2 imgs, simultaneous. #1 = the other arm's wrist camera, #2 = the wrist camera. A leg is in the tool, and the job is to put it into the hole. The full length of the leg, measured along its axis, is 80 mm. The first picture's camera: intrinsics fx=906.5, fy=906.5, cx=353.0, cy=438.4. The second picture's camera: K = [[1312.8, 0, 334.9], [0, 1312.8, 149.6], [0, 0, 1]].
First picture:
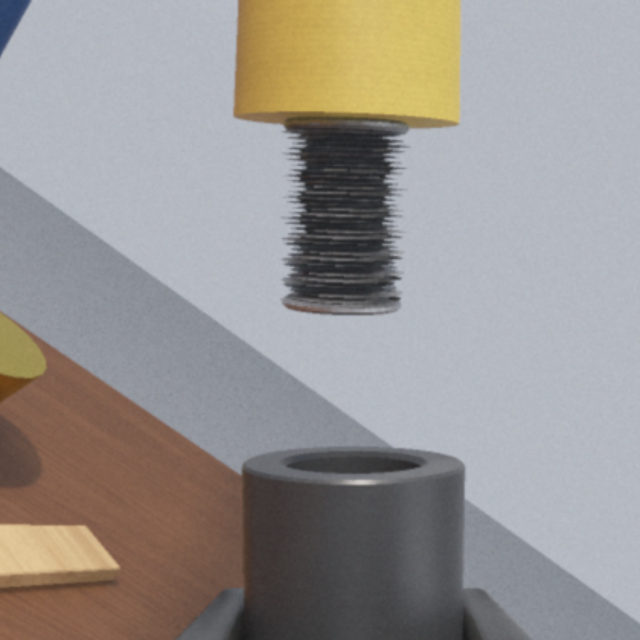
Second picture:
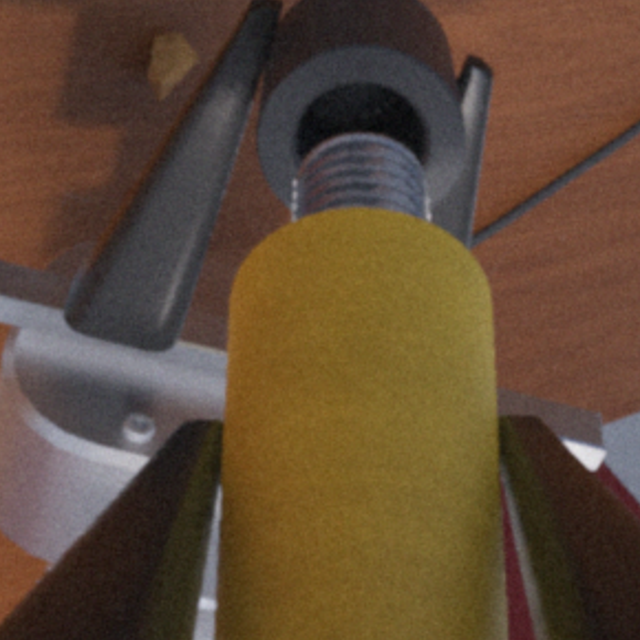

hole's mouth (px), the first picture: (353, 461)
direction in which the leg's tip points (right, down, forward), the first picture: [-0.03, 0.96, 0.27]
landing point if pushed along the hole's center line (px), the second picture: (358, 115)

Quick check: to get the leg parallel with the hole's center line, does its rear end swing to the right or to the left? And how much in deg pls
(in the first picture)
left, 2°
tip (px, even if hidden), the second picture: (360, 184)
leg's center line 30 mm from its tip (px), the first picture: (348, 56)
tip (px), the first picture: (341, 307)
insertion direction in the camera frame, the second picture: [0.01, -0.45, 0.89]

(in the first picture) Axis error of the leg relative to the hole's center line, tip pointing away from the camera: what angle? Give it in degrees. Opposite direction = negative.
+8

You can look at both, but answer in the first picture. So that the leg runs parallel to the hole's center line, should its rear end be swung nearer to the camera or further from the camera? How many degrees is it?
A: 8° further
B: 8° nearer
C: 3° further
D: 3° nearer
A

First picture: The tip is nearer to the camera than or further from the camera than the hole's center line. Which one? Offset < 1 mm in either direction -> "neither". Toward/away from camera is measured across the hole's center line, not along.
further

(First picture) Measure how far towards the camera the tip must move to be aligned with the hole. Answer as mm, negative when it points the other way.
+3.9
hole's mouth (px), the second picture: (360, 143)
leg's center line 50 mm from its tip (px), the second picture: (360, 520)
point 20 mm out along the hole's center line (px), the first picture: (353, 302)
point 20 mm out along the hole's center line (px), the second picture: (362, 217)
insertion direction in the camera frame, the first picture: [0.00, 0.99, 0.13]
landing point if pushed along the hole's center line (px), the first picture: (341, 456)
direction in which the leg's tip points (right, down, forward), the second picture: [0.02, -0.57, 0.82]

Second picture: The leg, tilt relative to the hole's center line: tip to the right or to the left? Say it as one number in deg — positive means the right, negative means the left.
+1

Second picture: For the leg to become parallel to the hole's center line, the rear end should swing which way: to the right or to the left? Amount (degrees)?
right, 1°

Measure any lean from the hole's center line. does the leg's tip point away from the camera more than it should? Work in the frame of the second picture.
no
